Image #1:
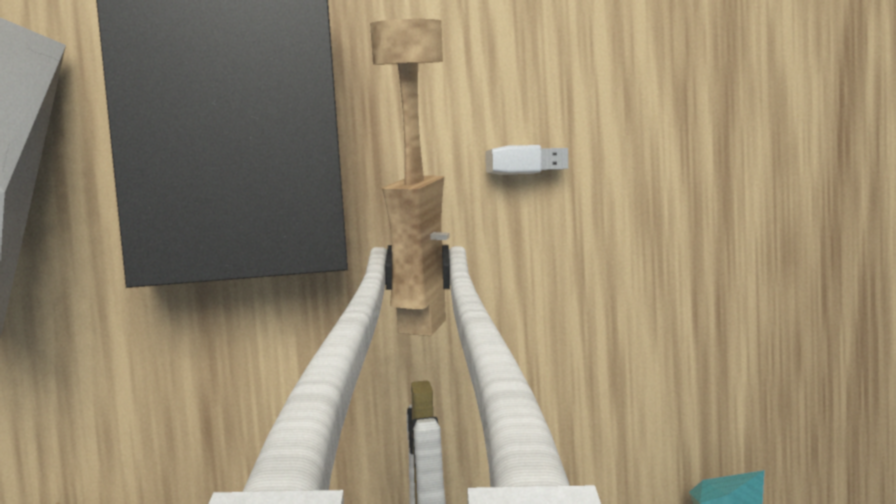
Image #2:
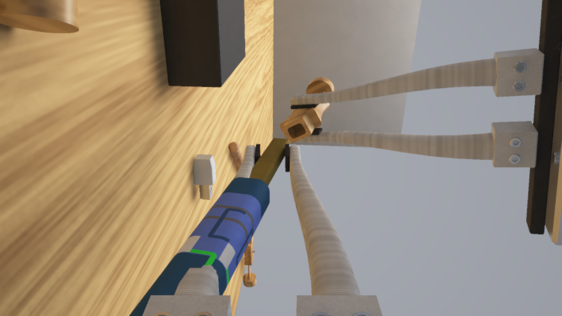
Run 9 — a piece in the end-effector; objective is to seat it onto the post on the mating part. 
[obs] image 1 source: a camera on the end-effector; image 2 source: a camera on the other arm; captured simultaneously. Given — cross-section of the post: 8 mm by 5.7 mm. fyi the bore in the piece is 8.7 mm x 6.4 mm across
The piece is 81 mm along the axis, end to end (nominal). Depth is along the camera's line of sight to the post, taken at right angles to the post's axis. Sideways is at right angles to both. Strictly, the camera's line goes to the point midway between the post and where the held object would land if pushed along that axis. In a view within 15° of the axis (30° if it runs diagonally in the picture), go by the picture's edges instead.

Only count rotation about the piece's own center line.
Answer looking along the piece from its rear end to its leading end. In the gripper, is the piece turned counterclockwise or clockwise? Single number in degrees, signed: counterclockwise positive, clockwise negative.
-20.6

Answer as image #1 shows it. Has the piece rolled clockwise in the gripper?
Yes

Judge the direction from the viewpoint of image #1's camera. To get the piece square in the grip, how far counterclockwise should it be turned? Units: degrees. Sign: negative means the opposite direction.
20.6
